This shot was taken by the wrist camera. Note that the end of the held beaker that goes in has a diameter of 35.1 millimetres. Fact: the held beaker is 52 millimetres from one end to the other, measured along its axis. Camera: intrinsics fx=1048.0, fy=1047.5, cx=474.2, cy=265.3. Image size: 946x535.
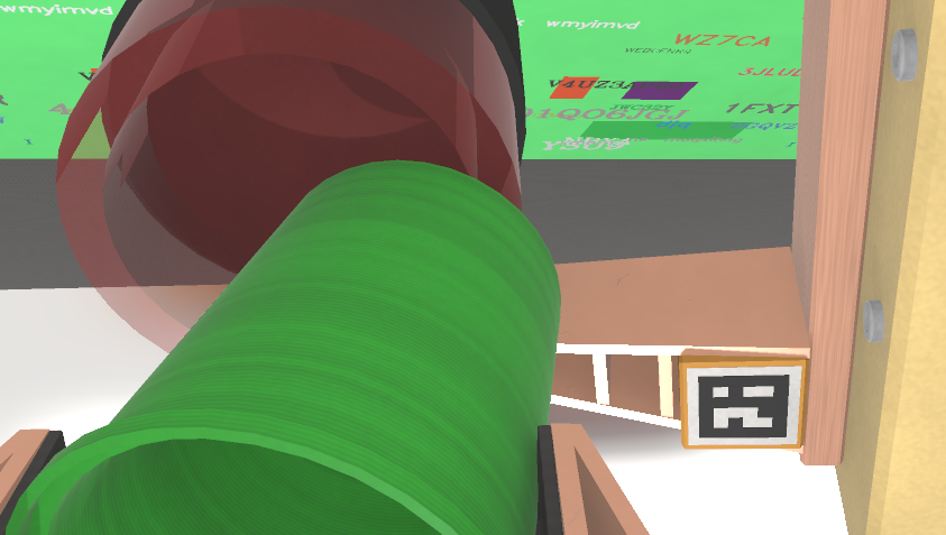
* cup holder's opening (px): (292,224)
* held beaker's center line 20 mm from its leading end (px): (371,394)
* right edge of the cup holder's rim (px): (474,250)
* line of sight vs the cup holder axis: 36°
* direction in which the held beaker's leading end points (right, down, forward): [0.18, -0.50, 0.85]
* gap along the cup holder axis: 4 mm
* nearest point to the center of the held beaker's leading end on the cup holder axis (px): (288,243)
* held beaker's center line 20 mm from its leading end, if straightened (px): (408,411)
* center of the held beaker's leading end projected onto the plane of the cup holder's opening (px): (417,273)
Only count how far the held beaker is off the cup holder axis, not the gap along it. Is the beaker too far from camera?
Yes
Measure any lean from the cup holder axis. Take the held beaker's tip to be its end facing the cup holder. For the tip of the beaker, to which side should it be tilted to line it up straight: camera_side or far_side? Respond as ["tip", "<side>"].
["tip", "camera_side"]
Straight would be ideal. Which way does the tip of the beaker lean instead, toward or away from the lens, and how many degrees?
Away from the lens, 4°
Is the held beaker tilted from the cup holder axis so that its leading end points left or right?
right
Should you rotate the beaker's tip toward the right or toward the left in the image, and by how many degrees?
Toward the left, 12°
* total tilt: 12°
